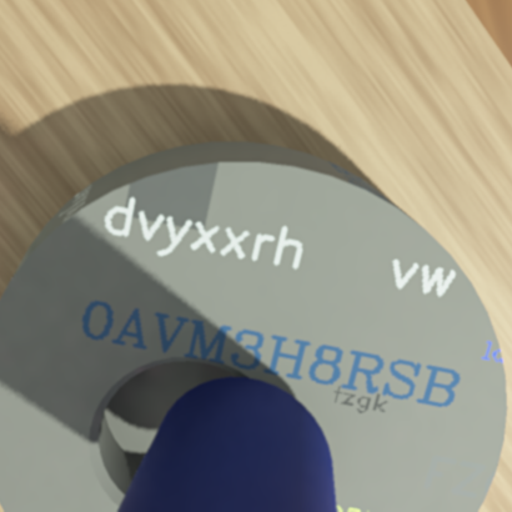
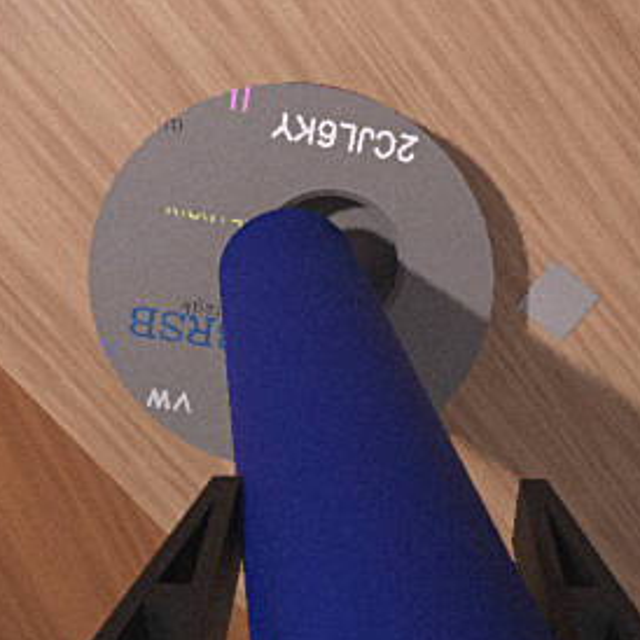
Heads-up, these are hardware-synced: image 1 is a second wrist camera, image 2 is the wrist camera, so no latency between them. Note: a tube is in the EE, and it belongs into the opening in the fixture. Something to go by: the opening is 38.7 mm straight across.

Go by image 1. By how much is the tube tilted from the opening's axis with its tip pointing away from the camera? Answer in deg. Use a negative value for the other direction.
10.8

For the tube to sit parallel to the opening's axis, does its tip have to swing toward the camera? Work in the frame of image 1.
yes

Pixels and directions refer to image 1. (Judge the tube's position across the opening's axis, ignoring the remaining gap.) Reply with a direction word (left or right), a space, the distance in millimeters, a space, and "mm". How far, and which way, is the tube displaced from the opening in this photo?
right 11.2 mm

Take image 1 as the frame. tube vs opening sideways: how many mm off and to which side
11.2 mm, right
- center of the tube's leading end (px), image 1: (241, 463)
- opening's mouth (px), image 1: (186, 447)
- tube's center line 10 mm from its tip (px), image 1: (237, 485)
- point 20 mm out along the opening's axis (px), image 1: (189, 506)
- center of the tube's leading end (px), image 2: (288, 272)
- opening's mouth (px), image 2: (330, 265)
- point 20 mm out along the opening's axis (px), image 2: (328, 284)
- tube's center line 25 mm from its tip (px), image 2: (300, 313)
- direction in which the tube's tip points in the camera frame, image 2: [-0.24, -0.38, 0.89]
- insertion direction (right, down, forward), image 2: [-0.06, -0.23, 0.97]
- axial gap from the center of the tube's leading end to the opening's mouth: 6.1 mm
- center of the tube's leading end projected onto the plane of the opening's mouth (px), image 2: (289, 266)
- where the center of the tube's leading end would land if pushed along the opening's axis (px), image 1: (238, 447)
